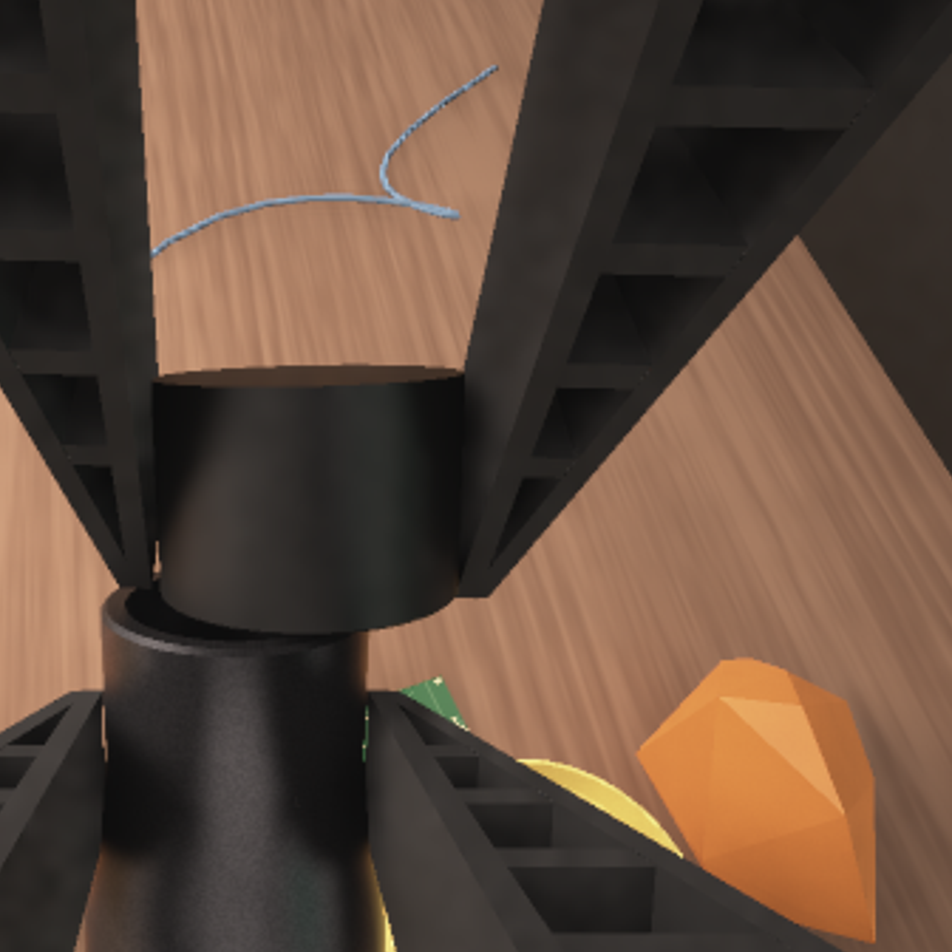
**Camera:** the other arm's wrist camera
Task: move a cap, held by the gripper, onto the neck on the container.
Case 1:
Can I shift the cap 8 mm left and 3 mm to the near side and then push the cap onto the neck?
Yes. It's already straight, so go ahead.
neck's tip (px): (235, 600)
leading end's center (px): (307, 586)
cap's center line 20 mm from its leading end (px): (305, 401)
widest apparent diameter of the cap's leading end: 296 px
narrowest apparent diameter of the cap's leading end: 87 px
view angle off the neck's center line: 71°
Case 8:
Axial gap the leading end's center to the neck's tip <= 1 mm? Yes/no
yes
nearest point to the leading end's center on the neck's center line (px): (235, 593)
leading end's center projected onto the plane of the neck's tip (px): (307, 592)
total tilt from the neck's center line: 2°
